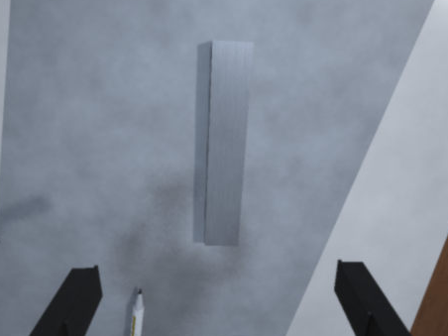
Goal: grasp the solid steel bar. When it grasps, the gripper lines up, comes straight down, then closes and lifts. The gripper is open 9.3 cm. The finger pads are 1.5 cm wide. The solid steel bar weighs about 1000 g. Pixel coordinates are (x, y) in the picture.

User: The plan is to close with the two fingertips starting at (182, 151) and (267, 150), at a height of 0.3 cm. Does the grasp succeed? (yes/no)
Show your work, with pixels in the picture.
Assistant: Way in: clear.
The fingers overlap it by 1.2 cm from their tips.
Width at the pads: 3.9 cm
Once gripped, the pads press on it head-on.
Weight: about 1000 g
Center of mass: (226, 152), 0.1 cm horizontally from the middle of where it's gripped
The pads can hold that.
Answer: yes
